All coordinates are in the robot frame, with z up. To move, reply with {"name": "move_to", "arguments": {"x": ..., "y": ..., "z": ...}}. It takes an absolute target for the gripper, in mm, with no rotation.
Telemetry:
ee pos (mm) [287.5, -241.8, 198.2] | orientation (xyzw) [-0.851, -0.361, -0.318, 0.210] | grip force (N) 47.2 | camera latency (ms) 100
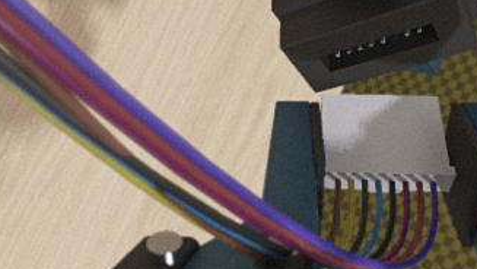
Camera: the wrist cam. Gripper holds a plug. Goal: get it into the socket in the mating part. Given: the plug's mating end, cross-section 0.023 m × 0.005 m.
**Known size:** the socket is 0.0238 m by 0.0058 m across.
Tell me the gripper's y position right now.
-241.8 mm
